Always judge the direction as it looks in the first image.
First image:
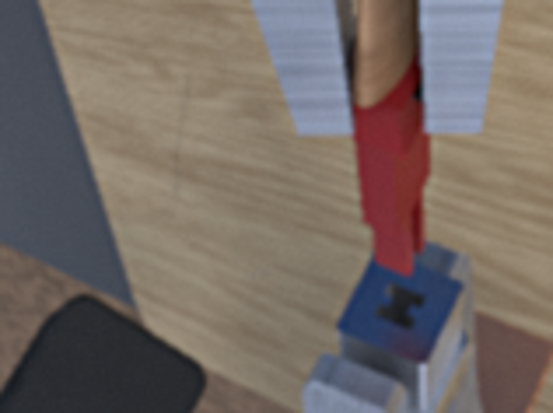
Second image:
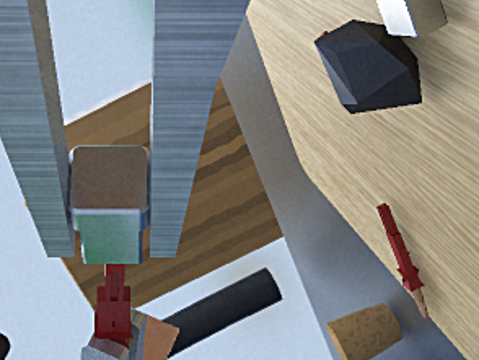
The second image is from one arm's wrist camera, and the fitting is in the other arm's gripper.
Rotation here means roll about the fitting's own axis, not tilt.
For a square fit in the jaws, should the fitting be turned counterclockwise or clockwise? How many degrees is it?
Counterclockwise, 26 degrees

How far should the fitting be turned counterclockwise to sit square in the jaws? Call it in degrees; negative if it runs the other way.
+26

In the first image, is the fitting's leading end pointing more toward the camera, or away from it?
Away
